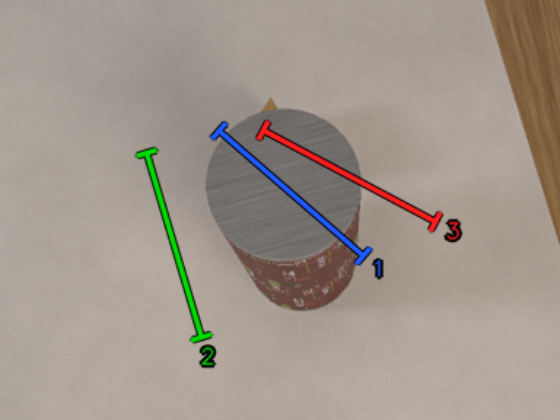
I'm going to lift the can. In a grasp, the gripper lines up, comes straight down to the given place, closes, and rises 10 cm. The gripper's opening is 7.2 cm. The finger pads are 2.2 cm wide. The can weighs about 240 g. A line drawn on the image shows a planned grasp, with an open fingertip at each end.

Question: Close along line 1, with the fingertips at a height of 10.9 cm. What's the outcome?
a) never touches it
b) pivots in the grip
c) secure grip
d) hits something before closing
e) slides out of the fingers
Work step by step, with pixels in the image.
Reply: Open fingertips: [219, 130] and [363, 255]
Way in: clear.
The fingers overlap it by 2.5 cm from their tips.
Width at the pads: 5.2 cm
Once gripped, the pads press on it head-on.
Weight: about 240 g
Center of mass: [294, 227], 0.3 cm horizontally from the middle of where it's gripped
The pads can hold that.
Answer: c
